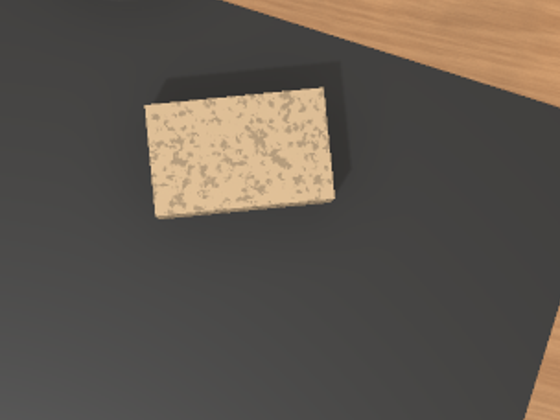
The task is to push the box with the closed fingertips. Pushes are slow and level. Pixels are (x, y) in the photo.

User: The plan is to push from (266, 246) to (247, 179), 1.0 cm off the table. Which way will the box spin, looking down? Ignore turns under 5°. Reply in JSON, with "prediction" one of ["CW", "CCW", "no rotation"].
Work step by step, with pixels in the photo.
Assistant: In the photo, it goes mostly up.
The center of mass is at (239, 154).
The push's line passes through the center of mass.
Pushing up, through the center of mass, slides it with almost no turn.
Answer: {"prediction": "no rotation"}
